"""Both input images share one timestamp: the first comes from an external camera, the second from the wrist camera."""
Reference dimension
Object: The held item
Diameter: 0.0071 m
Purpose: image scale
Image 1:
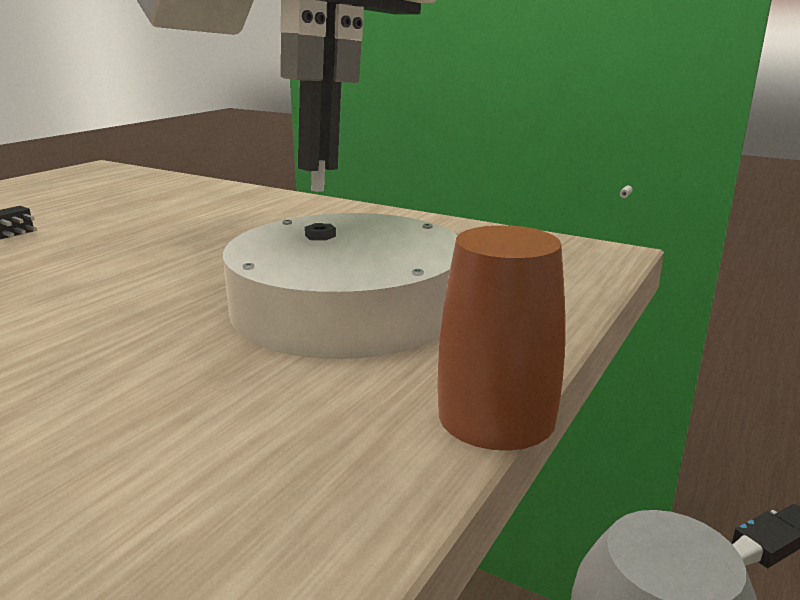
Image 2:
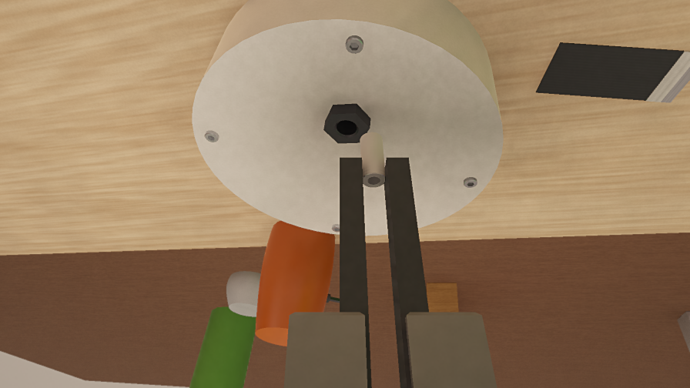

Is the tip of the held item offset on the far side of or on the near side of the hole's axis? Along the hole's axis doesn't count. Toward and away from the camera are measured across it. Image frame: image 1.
far side

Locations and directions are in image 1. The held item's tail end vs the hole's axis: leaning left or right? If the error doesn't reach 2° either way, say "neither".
right
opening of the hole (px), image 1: x=320, y=227
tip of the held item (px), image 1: x=317, y=190
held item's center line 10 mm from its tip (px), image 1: x=318, y=172
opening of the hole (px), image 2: x=346, y=129
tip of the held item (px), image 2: x=371, y=140
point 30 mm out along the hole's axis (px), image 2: x=337, y=194
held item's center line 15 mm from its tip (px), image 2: x=373, y=176
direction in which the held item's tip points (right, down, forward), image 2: [0.00, -0.80, 0.60]
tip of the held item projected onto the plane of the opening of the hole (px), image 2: x=373, y=104
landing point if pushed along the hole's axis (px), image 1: x=318, y=219
